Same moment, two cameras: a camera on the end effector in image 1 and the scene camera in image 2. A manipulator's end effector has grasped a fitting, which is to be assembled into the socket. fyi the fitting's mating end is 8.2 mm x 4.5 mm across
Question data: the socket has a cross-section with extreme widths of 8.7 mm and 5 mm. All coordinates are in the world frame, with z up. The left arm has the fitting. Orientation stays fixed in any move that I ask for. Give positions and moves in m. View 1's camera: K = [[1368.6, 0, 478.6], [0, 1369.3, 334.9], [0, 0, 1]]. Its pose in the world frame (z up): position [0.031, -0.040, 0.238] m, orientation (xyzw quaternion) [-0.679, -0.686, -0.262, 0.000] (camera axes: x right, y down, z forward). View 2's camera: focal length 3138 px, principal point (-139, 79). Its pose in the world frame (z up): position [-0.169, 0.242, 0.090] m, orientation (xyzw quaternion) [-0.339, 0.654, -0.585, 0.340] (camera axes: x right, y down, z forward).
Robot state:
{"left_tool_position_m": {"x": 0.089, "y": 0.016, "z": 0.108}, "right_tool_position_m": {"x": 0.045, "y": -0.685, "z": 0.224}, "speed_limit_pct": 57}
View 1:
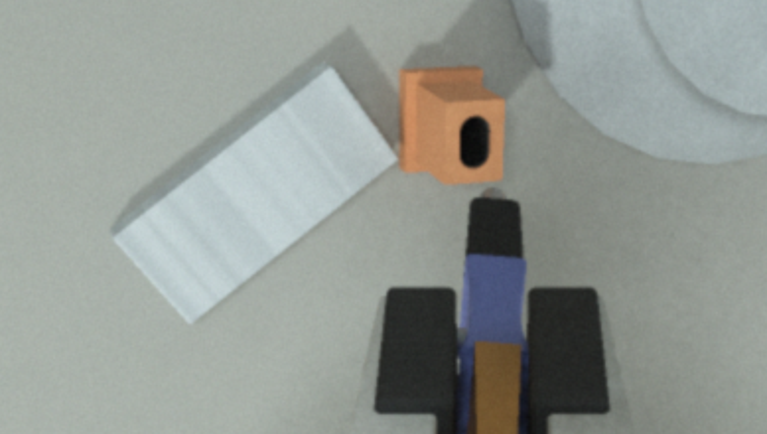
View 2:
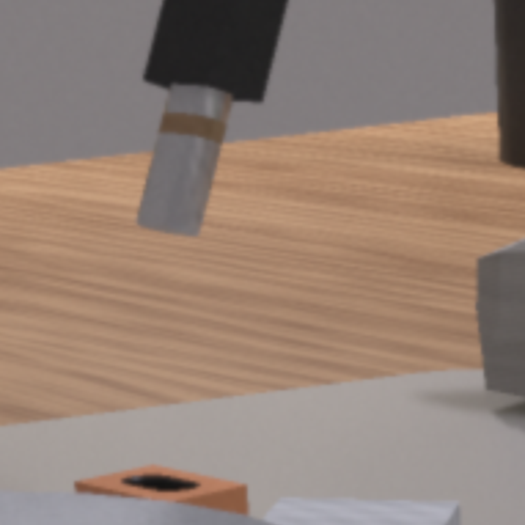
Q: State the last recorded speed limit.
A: 57%

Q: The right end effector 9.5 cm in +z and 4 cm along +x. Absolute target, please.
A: {"x": 0.085, "y": -0.685, "z": 0.319}
